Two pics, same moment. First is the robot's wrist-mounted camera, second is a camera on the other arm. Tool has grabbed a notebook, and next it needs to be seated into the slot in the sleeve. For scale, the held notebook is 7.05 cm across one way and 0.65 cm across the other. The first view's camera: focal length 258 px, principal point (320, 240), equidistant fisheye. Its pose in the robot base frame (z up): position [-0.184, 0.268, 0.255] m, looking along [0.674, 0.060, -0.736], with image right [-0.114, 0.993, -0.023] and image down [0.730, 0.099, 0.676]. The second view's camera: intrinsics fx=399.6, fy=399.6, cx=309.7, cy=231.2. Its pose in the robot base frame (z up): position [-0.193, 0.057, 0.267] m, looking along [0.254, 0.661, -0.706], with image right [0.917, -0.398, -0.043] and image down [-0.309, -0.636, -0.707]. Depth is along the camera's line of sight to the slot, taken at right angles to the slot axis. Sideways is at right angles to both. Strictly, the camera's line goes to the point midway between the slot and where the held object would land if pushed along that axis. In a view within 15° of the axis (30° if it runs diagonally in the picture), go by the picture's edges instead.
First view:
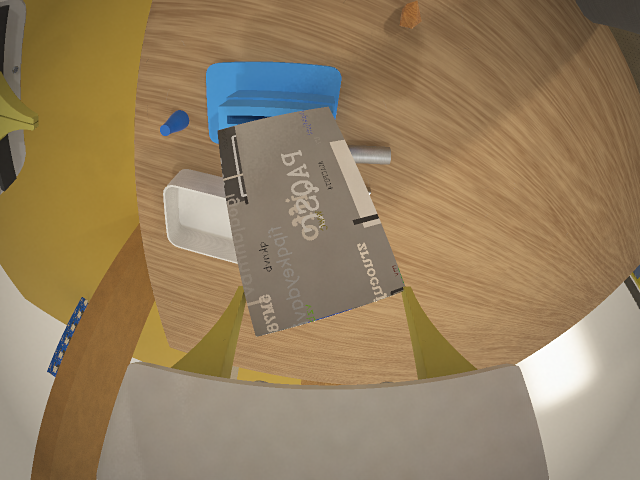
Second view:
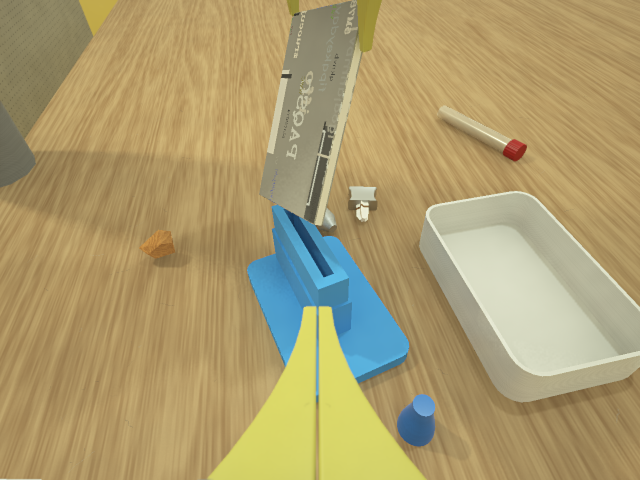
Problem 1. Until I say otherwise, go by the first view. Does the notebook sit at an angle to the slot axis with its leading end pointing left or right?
Left
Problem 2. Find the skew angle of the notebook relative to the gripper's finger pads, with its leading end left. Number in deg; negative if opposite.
17
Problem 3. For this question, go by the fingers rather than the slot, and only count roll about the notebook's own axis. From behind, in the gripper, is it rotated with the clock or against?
with
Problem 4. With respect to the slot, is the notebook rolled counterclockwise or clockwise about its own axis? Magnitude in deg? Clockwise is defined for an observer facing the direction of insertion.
Counterclockwise, 7°
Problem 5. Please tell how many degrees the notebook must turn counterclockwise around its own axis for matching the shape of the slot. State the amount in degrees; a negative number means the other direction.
-7
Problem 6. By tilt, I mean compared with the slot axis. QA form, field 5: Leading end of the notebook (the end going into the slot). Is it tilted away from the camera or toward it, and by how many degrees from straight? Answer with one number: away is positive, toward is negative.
-13°
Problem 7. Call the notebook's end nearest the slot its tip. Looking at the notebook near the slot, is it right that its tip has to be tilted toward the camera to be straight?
No
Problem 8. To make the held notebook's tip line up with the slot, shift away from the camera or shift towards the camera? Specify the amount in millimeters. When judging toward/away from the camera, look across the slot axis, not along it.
Away, 10.9 mm
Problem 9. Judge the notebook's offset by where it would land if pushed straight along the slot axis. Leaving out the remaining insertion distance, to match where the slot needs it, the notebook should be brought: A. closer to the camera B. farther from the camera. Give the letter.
B
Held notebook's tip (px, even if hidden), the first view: (273, 119)
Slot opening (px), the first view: (273, 121)
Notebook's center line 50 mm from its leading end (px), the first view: (293, 183)
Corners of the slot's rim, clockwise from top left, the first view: (226, 115), (322, 120), (320, 129), (227, 124)
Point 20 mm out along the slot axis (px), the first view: (267, 129)
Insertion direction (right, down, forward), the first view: [0.02, -0.68, 0.74]
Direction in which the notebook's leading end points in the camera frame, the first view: [-0.29, -0.91, 0.30]
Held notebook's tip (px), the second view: (287, 208)
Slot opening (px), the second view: (306, 238)
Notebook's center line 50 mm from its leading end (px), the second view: (303, 129)
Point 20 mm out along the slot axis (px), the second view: (305, 217)
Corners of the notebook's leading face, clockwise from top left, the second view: (259, 194), (266, 195), (321, 225), (313, 224)
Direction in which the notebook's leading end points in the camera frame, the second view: [-0.21, 0.95, 0.24]
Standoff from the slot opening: 27.4 mm
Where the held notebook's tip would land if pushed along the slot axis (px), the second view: (290, 238)
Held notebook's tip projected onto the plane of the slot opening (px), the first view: (280, 109)
